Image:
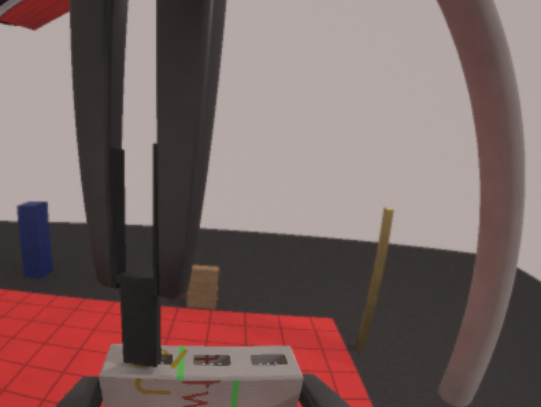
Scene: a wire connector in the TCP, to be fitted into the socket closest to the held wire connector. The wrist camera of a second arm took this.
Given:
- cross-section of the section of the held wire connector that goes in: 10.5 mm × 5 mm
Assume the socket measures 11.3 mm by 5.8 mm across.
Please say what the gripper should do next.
Swing the wire connector's tail end 8.2° closer to the camera, pivoting on its tip. Twist it 12.1° counterclockwise, as seen from its tail end. Move the wire connector 4 mm right and 4 mm farther from the camera. Then guide it straight in.

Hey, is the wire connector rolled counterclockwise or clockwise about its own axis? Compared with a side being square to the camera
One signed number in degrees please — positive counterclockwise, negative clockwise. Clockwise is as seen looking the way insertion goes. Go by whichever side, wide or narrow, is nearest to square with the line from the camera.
-20.8

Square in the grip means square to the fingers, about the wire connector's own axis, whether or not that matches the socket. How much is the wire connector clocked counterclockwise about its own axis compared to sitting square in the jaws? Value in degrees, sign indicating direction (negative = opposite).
17.0
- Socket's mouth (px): x=154, y=358
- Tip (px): x=142, y=361
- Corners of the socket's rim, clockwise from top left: x=137, y=353, x=172, y=354, x=171, y=364, x=134, y=363
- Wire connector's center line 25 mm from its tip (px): x=140, y=279
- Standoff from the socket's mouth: 2 mm
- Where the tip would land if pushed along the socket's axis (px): x=142, y=366
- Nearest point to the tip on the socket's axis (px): x=153, y=354
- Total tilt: 8.3°
